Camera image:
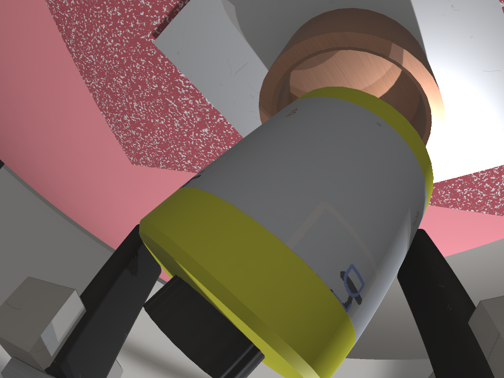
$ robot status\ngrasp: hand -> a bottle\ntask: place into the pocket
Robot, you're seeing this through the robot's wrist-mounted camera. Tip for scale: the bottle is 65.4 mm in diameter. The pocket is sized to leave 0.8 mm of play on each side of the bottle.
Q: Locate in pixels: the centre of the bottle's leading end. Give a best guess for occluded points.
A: (352, 164)

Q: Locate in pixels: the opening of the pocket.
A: (350, 125)

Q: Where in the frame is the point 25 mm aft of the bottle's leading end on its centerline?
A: (319, 206)

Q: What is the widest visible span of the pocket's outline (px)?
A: 153

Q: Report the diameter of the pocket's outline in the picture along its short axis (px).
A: 125

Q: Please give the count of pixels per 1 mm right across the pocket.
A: 2.3

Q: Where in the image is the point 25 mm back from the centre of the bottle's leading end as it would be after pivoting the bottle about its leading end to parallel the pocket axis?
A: (344, 217)

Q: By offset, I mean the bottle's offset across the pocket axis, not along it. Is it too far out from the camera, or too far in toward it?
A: Too far out from the camera, 3.8 mm.

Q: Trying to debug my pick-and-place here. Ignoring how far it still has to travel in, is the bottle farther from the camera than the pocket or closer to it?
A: Farther

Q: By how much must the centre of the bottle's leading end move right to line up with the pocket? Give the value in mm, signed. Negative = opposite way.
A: -3.3

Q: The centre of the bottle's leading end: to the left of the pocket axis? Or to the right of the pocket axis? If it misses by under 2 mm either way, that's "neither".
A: Right

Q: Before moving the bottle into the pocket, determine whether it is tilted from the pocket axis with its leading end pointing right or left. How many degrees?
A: 21 degrees right

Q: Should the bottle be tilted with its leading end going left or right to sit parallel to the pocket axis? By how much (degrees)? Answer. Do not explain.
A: 21 degrees left
